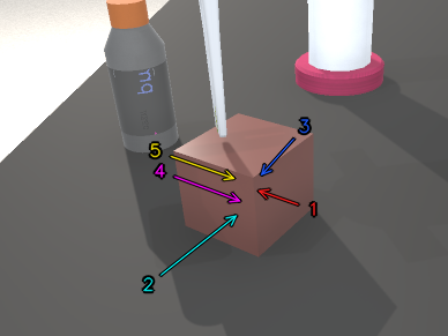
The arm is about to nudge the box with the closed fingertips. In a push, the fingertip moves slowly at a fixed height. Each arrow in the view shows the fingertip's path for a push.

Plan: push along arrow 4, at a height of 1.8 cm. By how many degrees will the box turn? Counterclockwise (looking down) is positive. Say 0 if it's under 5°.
34
